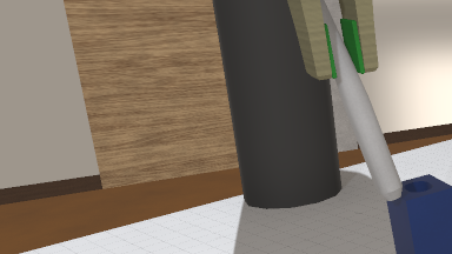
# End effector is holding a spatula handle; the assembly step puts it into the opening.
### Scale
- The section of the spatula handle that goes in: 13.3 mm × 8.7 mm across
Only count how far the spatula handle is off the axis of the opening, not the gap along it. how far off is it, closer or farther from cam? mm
closer, 11.4 mm
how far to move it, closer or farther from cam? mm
farther, 11.4 mm
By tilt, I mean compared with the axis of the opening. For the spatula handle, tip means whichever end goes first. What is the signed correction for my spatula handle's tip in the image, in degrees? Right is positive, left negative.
-10°
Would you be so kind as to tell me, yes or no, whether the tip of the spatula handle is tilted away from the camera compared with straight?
No
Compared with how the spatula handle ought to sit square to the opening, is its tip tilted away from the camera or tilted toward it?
Toward it
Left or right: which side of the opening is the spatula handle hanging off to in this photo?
left
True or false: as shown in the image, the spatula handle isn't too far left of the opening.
False
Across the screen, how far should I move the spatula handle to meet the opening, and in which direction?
10.3 mm to the right
